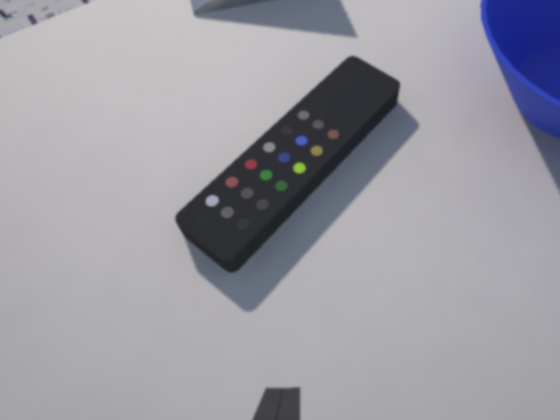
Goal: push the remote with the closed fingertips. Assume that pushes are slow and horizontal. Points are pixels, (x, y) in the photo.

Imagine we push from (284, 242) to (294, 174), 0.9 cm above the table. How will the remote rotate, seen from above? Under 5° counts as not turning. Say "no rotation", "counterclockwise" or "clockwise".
clockwise
